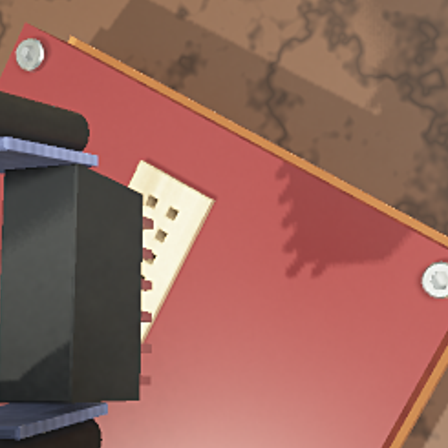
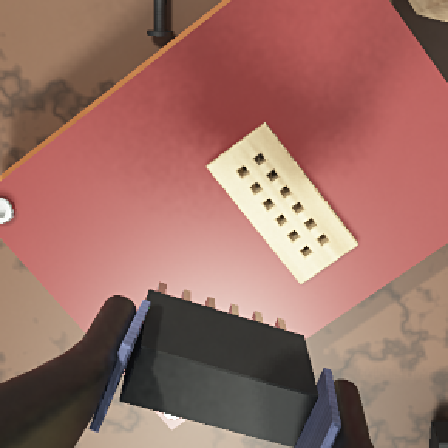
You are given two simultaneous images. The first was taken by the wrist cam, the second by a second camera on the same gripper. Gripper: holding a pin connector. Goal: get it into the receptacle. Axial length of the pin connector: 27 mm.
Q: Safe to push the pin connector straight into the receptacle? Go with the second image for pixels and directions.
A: Not yet. Swing the pin connector's back end 6° left and 3° towards the camera, pivoting on its leading end. Roll it 31° clockwise, as seen from its back end. Move the pin connector 12.1 mm right and 14.1 mm towards the camera. Then guide it straight in.

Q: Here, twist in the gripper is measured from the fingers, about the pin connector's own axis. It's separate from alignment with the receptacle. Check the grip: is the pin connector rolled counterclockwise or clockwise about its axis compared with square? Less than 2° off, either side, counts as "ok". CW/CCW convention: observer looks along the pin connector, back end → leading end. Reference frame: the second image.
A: ok
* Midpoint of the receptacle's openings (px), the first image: (133, 262)
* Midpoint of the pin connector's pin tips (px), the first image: (133, 302)
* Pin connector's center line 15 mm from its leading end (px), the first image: (85, 292)
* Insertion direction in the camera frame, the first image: [0.28, -0.01, 0.96]
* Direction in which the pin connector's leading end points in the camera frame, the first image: [0.26, 0.12, 0.96]
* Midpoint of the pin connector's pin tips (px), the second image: (217, 314)
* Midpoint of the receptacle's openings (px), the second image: (283, 206)
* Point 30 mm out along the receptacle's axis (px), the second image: (283, 252)
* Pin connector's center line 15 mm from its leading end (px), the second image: (219, 357)
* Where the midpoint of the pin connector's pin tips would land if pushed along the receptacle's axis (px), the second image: (228, 255)
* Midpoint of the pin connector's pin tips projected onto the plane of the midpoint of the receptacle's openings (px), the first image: (211, 297)
